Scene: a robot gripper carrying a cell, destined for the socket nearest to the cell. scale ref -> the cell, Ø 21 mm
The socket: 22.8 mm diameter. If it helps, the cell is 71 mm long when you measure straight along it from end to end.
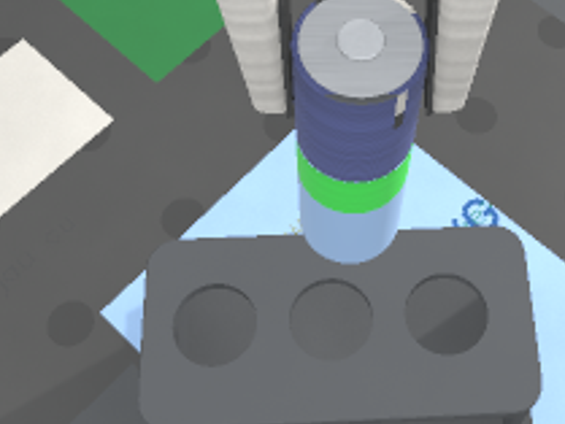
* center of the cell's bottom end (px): (349, 216)
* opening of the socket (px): (331, 318)
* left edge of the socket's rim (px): (289, 321)
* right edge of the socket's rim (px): (372, 316)
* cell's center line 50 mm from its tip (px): (356, 104)
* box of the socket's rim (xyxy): [289, 278, 372, 360]
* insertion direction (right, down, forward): [-0.01, 0.51, 0.86]
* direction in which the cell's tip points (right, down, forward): [-0.05, 0.49, 0.87]
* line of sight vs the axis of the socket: 17°
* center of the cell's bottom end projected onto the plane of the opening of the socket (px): (352, 318)

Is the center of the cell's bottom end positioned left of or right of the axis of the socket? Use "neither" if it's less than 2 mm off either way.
right

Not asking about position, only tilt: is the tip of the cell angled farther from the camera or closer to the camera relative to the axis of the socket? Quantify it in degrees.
farther, 1°

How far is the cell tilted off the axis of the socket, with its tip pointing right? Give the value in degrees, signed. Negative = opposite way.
-2
